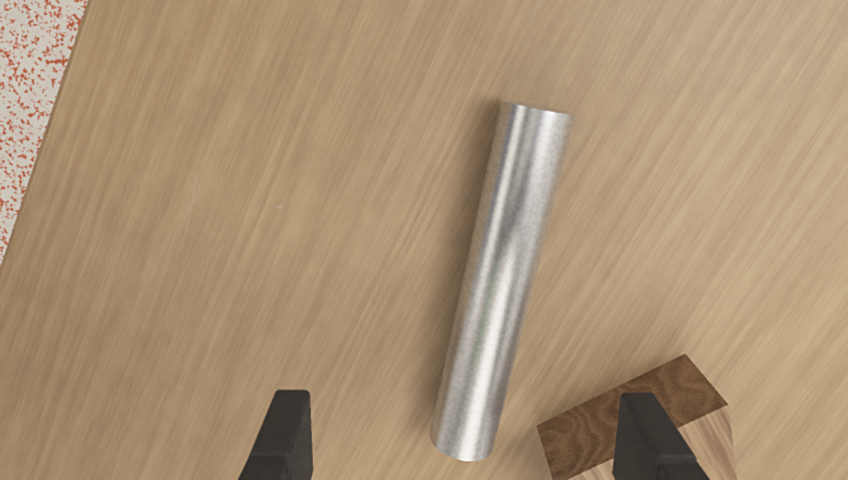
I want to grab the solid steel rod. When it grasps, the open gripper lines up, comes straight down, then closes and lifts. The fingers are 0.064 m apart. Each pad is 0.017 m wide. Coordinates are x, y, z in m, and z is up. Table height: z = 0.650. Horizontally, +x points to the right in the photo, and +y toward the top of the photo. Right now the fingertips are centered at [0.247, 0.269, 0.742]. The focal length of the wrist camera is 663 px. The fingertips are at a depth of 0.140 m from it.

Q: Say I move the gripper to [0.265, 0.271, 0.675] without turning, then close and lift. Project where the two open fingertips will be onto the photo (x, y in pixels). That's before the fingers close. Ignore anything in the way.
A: [404, 304] and [613, 306]

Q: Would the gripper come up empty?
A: Yes
